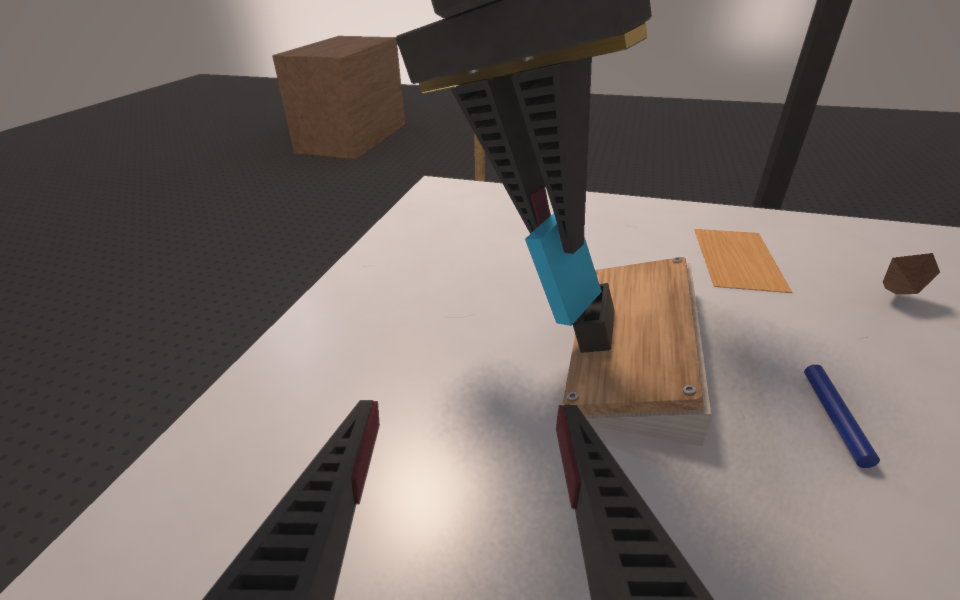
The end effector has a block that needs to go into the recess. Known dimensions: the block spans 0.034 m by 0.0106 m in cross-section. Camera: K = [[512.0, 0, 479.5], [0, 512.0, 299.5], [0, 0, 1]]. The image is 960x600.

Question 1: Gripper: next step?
Swing the block's rear end 2.8° right, pivoting on its leading end. Turn it 27.1° counterclockwise, as seen from its rear end. Shift the block 7 mm right and 3 mm farther from the camera. Then push it straight in.
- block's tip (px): (579, 307)
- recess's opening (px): (591, 303)
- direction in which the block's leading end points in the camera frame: [0.36, 0.80, 0.47]
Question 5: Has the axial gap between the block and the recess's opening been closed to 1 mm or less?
yes
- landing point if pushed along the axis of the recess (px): (579, 308)
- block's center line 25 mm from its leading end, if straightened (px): (569, 271)
